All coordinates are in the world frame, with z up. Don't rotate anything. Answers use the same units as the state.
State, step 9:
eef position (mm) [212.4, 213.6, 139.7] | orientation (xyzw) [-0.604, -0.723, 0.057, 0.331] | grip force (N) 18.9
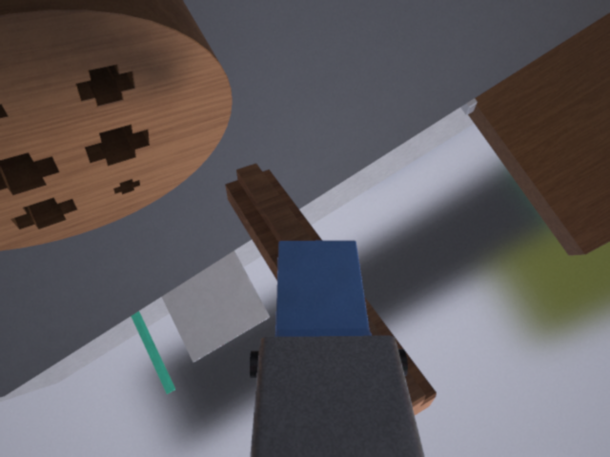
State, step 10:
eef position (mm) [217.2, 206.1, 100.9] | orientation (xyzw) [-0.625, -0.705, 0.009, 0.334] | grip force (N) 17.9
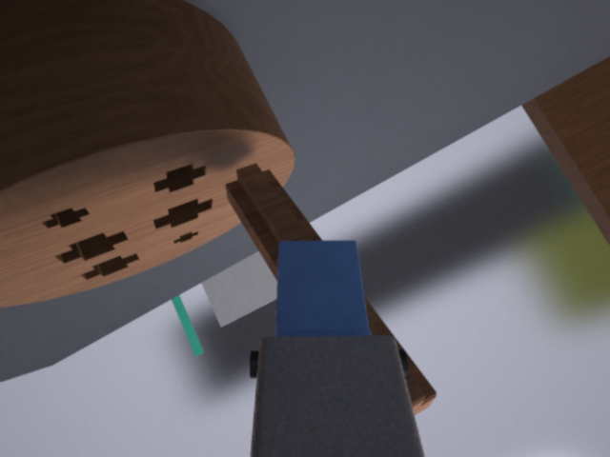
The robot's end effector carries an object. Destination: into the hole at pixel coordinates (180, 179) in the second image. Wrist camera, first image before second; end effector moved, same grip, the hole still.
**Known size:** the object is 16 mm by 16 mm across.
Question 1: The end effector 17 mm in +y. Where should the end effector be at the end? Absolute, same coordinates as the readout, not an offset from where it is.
[217.2, 223.1, 100.9]
